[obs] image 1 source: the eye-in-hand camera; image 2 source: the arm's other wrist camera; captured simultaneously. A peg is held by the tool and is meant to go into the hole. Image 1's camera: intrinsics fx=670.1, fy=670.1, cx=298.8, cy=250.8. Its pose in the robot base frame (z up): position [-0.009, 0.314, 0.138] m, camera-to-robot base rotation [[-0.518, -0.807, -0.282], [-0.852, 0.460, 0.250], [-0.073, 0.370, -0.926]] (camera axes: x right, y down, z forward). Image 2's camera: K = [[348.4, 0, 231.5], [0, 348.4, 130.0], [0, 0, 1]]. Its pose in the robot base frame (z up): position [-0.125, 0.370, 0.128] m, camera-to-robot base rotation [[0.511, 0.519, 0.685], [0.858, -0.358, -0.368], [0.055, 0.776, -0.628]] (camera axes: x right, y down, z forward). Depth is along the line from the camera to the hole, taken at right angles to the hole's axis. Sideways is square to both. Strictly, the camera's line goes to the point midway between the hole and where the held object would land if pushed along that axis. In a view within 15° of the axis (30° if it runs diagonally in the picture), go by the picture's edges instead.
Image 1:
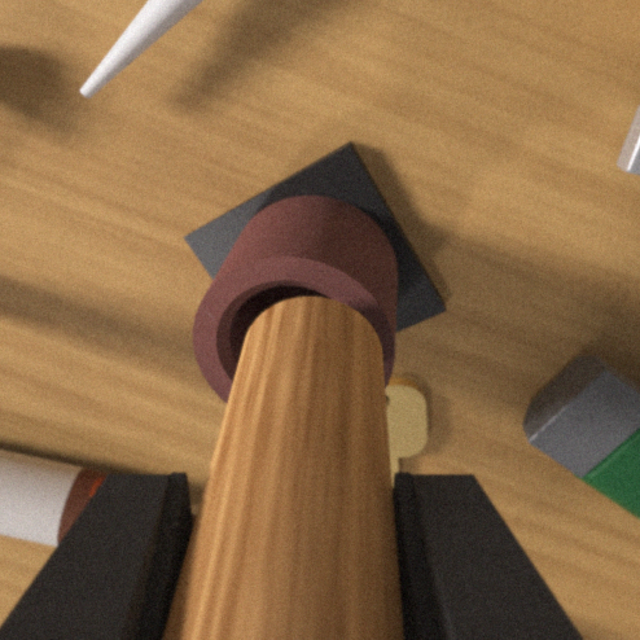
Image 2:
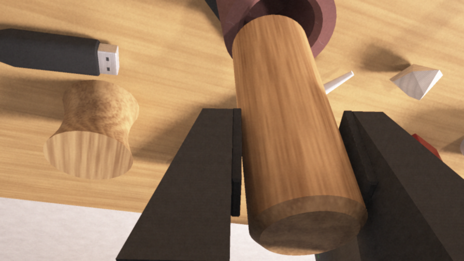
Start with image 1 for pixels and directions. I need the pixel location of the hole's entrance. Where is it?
(291, 349)
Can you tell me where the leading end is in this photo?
(313, 351)
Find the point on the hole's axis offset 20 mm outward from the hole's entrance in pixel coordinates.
(271, 420)
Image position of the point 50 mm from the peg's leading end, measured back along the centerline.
(287, 616)
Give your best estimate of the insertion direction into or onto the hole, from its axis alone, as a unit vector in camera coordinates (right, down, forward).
[0.15, -0.41, 0.90]
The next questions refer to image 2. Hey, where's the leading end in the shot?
(268, 45)
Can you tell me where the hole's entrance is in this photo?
(280, 30)
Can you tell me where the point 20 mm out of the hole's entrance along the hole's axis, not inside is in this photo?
(295, 69)
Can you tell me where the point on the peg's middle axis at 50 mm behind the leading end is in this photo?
(296, 175)
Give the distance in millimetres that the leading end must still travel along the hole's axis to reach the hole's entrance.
4.0 mm
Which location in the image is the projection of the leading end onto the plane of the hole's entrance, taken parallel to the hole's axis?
(266, 38)
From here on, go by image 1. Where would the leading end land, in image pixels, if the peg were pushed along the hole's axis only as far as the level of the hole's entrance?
(315, 339)
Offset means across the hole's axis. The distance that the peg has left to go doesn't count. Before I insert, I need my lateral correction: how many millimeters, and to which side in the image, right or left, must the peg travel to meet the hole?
3.7 mm, left
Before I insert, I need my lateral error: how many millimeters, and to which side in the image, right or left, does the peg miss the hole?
3.7 mm, right
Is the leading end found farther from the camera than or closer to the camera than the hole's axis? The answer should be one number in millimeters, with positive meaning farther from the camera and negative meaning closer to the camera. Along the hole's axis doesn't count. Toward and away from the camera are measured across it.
-3.4
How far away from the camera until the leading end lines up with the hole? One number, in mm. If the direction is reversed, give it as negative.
3.4
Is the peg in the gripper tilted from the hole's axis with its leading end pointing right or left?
left
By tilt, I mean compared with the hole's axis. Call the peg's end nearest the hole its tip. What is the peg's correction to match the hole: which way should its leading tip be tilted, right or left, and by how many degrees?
Right, 4 degrees
